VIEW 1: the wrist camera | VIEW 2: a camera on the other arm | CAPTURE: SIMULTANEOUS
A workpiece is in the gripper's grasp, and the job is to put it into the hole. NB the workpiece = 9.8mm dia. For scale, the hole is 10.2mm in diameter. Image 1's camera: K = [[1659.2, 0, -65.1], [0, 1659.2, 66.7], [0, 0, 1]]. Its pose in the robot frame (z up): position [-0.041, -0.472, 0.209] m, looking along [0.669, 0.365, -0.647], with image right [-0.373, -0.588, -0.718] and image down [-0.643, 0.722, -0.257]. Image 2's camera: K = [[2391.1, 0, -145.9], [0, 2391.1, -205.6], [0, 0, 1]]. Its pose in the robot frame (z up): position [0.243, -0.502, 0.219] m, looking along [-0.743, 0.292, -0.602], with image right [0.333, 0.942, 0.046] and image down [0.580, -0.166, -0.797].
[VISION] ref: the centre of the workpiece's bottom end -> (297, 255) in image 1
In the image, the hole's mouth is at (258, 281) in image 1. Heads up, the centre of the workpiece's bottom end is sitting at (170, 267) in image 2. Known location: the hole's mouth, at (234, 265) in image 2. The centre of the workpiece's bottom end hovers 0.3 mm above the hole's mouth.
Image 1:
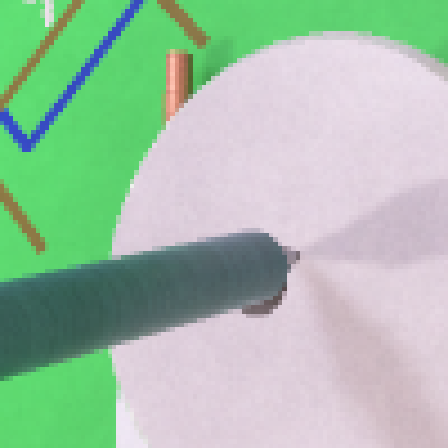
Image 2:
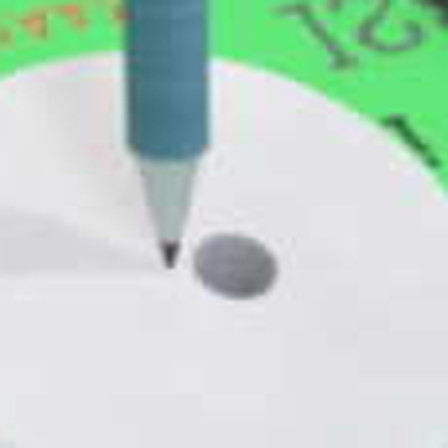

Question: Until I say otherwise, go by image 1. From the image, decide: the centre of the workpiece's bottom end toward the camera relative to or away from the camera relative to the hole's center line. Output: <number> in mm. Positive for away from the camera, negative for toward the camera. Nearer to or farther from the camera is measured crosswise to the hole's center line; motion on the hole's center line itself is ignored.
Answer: -5.5
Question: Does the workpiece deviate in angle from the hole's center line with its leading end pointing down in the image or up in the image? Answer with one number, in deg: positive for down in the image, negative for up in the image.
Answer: -12
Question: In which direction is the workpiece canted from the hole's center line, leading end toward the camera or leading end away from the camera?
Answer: Away
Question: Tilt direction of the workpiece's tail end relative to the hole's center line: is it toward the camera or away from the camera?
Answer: Toward
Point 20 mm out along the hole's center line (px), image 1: (172, 256)
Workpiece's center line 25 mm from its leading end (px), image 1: (226, 273)
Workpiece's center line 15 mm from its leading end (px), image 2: (168, 149)
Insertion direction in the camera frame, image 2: [-0.05, 0.80, 0.60]
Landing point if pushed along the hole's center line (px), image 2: (169, 269)
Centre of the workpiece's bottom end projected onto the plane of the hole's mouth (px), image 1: (298, 255)
